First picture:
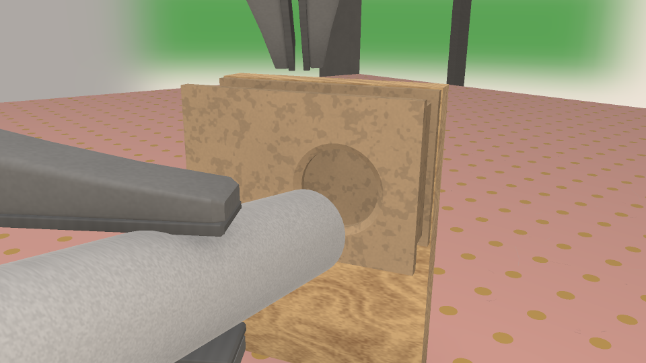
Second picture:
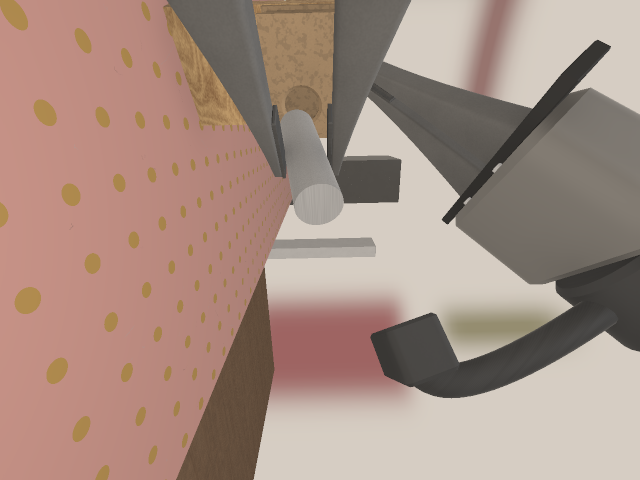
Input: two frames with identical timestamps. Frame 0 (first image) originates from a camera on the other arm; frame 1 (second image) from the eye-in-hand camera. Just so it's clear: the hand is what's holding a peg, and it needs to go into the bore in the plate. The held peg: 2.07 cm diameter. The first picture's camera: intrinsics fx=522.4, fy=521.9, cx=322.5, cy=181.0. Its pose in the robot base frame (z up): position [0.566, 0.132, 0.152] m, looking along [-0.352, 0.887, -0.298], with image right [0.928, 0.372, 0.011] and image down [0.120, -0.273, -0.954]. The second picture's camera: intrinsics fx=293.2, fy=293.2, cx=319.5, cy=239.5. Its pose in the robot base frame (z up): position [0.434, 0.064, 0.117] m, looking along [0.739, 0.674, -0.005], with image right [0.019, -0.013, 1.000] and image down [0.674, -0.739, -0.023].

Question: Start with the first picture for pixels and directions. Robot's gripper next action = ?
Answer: Swing the peg's rear end 5° to the right and 9° toward the bottom of the picture, pivoting on its tip. Move the peg 1.5 mm to the left and 2.6 mm toward the top of the picture. Then push it straight in.
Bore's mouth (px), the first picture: (336, 190)
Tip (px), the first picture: (305, 232)
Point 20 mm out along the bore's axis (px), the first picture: (308, 214)
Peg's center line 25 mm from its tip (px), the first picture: (245, 257)
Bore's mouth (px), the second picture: (301, 106)
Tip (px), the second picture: (296, 126)
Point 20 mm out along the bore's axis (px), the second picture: (301, 120)
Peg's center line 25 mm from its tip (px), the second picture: (301, 144)
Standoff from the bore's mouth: 25.2 mm
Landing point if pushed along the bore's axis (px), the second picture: (298, 109)
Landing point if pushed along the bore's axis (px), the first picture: (341, 200)

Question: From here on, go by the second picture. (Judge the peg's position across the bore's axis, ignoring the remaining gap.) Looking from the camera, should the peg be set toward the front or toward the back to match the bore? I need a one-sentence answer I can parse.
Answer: It should be set toward the front.

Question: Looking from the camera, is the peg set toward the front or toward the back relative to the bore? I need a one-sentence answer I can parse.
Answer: It is set toward the back.
